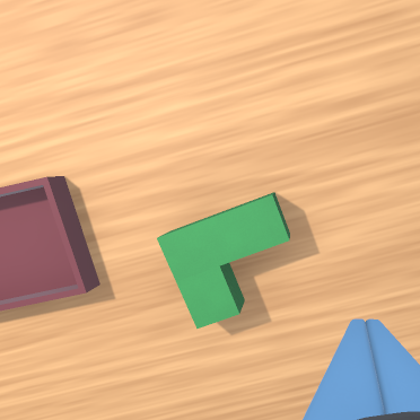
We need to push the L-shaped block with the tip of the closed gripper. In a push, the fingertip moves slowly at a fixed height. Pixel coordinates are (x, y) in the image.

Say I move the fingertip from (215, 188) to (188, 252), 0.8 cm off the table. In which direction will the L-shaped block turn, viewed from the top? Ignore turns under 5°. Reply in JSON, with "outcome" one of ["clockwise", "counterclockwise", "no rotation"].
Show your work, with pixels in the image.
In the image, it goes mostly down.
The center of mass is at (222, 253).
The push's line passes left of the center of mass.
Pushing down, left of the center of mass, turns it counterclockwise.
Answer: {"outcome": "counterclockwise"}
